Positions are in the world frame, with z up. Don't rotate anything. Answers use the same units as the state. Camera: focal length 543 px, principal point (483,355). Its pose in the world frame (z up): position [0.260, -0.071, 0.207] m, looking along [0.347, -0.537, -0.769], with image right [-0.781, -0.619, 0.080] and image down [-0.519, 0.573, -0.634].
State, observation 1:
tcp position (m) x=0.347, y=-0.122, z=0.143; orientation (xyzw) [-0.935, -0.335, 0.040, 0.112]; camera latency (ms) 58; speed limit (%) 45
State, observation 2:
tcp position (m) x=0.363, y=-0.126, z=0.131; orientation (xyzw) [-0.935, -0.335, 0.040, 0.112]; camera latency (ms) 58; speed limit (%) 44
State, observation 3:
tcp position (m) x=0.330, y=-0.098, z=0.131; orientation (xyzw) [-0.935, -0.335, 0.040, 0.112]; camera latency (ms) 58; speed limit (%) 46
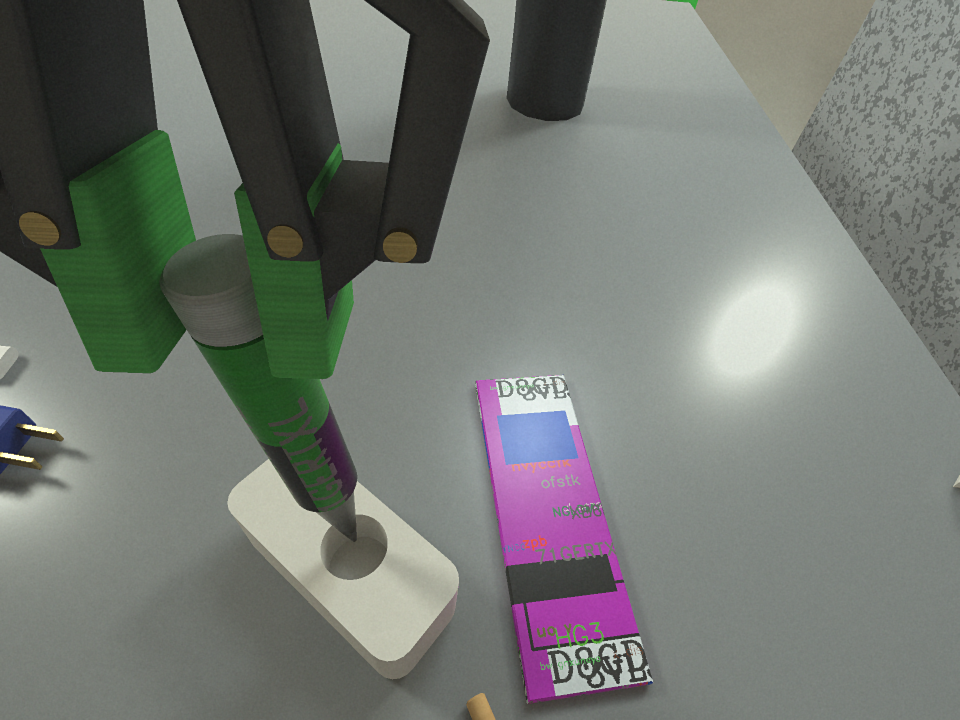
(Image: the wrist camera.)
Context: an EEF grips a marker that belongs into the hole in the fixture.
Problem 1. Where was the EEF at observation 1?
x=0.347, y=-0.122, z=0.143
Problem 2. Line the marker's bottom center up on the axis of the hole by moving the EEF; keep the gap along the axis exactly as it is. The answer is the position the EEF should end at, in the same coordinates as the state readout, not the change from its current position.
x=0.329, y=-0.097, z=0.131
